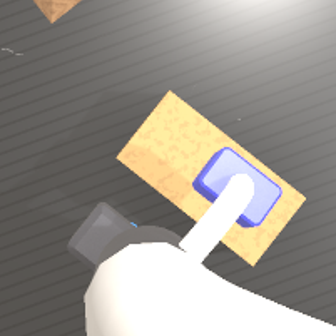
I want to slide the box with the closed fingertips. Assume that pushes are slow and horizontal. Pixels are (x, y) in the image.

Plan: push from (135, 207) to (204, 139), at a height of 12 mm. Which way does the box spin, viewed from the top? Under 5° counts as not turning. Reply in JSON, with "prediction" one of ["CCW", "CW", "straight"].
{"prediction": "CW"}
